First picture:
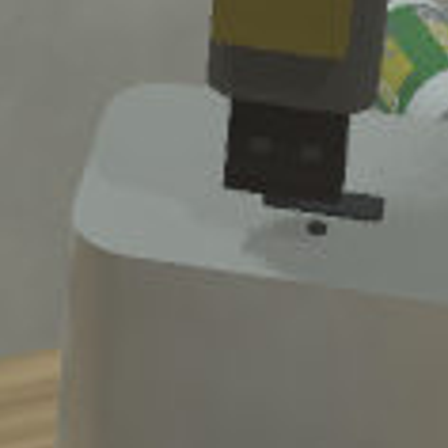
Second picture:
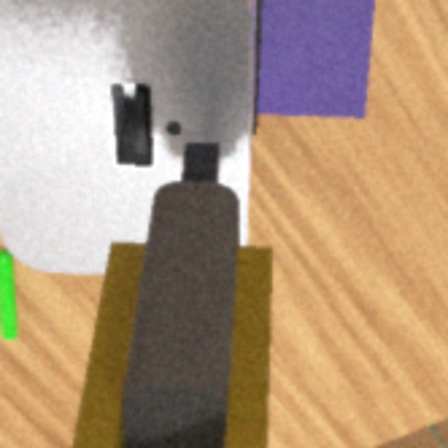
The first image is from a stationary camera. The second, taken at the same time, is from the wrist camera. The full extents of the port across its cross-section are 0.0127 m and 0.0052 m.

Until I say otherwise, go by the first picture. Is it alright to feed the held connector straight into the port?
Not yet. Move the held connector 4.2 mm to the right and 9.4 mm further from the camera. Then push it straight in.
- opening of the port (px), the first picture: [323, 201]
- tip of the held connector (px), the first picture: [283, 186]
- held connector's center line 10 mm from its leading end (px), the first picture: [291, 99]
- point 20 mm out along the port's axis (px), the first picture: [339, 31]
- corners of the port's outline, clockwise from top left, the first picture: [266, 179], [386, 197], [381, 224], [260, 206]
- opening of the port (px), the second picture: [133, 126]
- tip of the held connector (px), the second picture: [203, 181]
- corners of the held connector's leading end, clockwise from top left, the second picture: [184, 141], [220, 142], [220, 219], [186, 218]
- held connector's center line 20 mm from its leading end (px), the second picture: [193, 277]
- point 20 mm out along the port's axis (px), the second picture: [116, 215]
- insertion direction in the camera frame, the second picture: [0.00, -0.66, 0.75]
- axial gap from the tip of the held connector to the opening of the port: 7.0 mm
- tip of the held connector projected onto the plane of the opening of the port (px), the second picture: [206, 151]
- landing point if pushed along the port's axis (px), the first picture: [278, 246]
